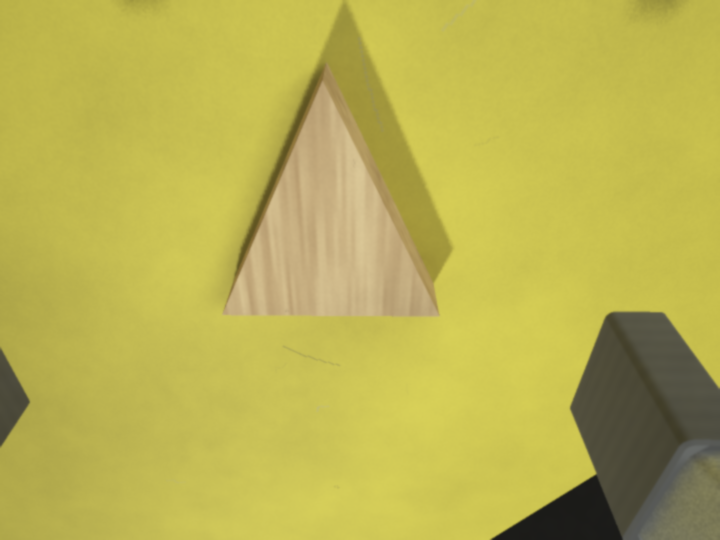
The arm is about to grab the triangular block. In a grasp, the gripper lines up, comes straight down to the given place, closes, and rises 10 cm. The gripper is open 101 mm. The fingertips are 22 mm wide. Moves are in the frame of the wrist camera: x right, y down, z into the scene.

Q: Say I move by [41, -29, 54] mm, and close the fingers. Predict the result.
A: A finger hits the triangular block on the way in.

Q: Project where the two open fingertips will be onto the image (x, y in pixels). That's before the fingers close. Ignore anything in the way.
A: [286, 220] and [646, 226]
